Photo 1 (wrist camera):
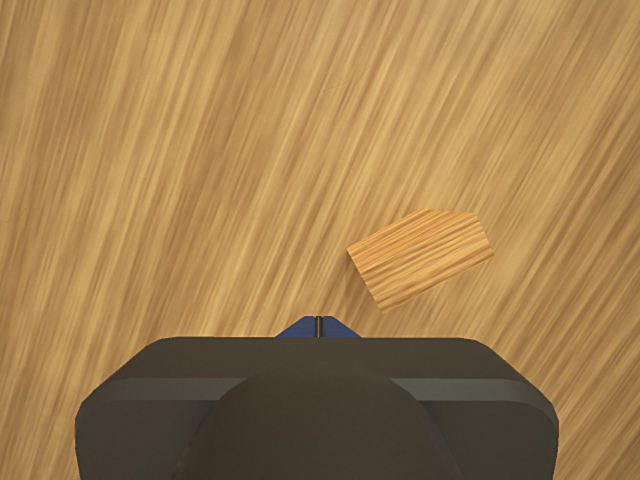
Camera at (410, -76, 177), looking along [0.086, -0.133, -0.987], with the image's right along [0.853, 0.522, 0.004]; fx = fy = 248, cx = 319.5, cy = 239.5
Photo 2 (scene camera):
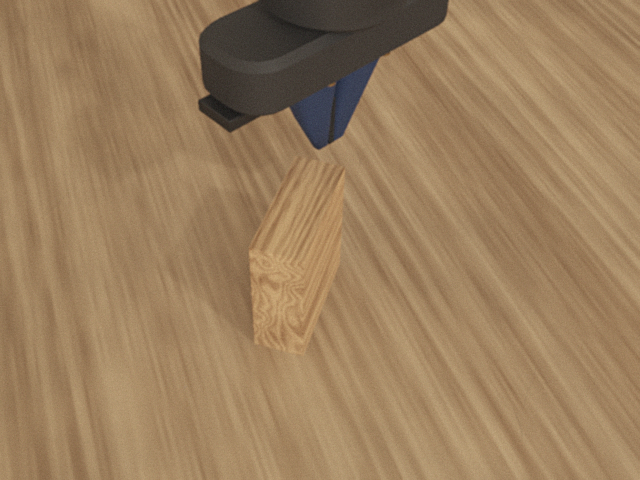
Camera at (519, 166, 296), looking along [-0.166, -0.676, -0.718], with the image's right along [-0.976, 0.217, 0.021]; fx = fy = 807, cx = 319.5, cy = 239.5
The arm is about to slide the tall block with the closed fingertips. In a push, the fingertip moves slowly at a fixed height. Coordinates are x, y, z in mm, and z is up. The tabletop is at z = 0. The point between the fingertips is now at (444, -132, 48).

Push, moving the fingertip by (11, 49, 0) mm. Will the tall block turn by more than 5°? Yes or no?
Yes
